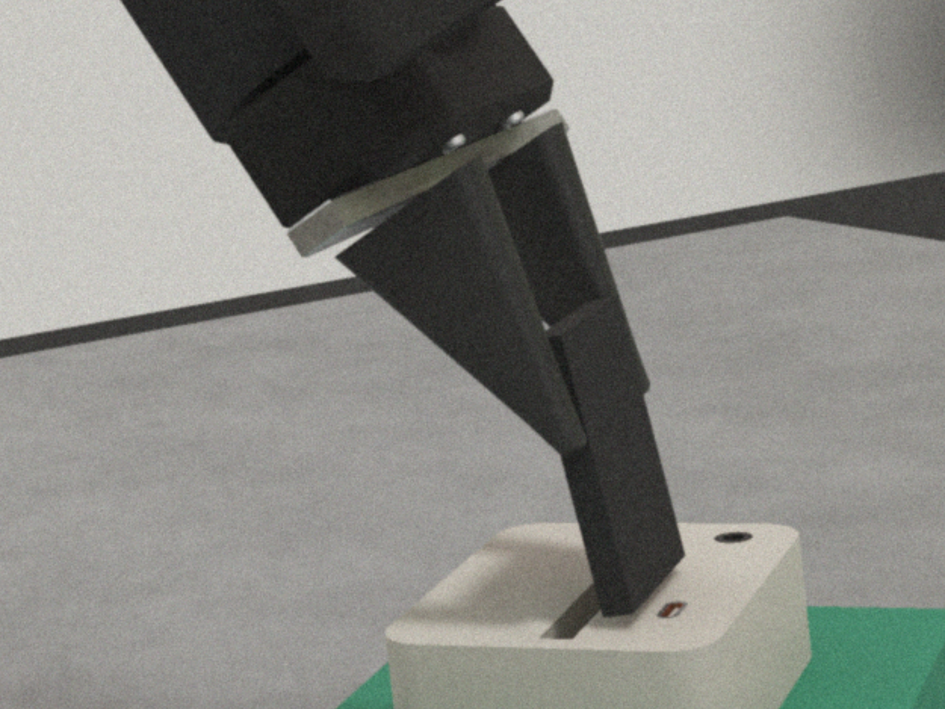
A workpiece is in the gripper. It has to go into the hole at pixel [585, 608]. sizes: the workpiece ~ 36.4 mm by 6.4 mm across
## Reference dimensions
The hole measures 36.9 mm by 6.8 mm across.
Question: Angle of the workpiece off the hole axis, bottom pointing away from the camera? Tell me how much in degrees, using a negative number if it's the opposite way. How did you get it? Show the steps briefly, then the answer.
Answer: If it were straight, the workpiece would be seen about 73° from end-on
It's seen about 76° from end-on
Its rear end leans 76 - 73 = 3° further from the camera, so its bottom points nearer to the camera
Final answer: -3
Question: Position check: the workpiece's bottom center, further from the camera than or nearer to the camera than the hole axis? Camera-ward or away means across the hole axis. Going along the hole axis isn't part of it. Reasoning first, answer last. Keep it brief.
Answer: Bottom at (645, 586), hole at (585, 608)
Gap along the axis ≈ 2.8 mm
Pushed straight in, it lands at (647, 600)
Its miss has a component of 2.7 px further from the camera
Scale that way ≈ 1.57 px/mm
Offset = 2.7 / 1.57 = 1.7 mm
Final answer: Further
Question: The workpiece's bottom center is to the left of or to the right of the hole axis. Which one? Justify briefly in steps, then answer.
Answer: Bottom at (645, 586), hole at (585, 608)
Gap along the axis ≈ 2.8 mm
Pushed straight in, it lands at (647, 600)
Its miss has a component of 62.9 px to the right
Scale that way ≈ 5.12 px/mm
Offset = 62.9 / 5.12 = 12.3 mm
Final answer: Right
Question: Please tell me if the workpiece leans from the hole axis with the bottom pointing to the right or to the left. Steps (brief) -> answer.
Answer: Bottom at (645, 586)
50 mm back along its center line: (581, 341)
If it were straight, that would be at (618, 337)
The difference has a component of 37.5 px to the left
At about 5.17 px/mm, that's 37.5 / 5.17 = 7.3 mm
Its rear end leans asin(7.3 / 50) = 8° that way, so its bottom points to the right
Final answer: Right
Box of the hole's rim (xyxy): [538, 578, 628, 639]
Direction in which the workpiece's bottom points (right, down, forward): [0.26, 0.97, 0.03]
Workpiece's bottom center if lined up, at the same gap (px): (583, 594)
